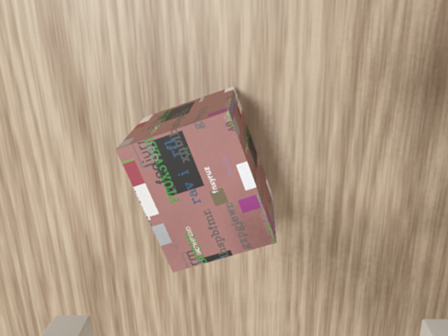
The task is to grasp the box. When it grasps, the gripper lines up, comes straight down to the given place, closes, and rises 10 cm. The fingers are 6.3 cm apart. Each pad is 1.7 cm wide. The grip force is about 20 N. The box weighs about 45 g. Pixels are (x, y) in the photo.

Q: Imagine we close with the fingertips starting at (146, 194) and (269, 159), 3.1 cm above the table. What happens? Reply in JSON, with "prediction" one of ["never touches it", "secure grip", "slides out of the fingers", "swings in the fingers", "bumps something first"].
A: {"prediction": "secure grip"}
